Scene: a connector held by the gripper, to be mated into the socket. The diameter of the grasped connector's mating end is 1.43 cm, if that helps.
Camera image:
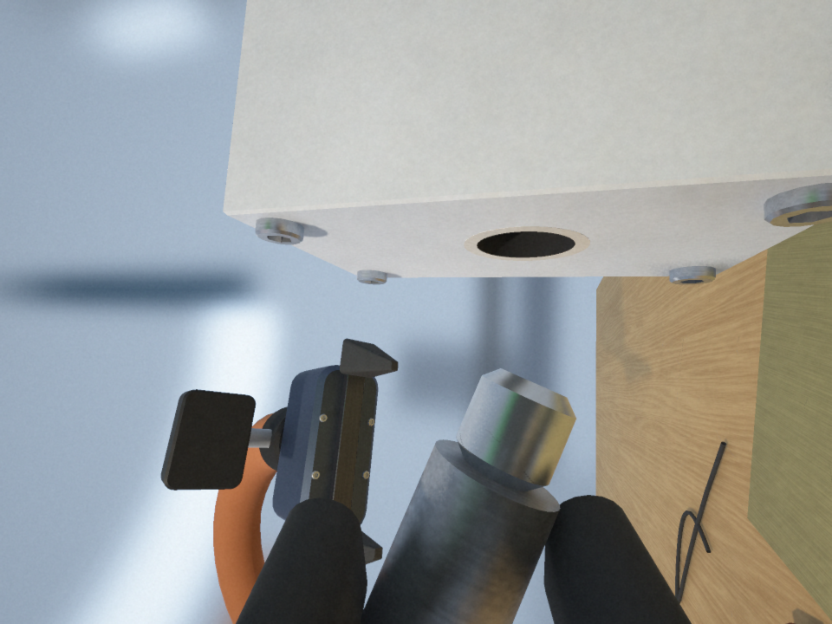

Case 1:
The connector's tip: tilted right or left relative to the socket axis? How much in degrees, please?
Right, 21°
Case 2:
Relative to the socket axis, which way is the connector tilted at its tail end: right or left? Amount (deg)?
Left, 21°
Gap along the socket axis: 21 mm
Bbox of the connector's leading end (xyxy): [501, 368, 566, 397]
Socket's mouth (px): (524,245)
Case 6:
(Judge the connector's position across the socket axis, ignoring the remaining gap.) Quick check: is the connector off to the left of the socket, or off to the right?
It's off to the right.
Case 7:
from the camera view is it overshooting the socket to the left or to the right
to the right
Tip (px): (533,382)
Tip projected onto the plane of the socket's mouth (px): (536,243)
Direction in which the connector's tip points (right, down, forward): [0.40, -0.91, 0.04]
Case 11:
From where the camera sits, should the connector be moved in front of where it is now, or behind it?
behind
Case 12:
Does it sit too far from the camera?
No.
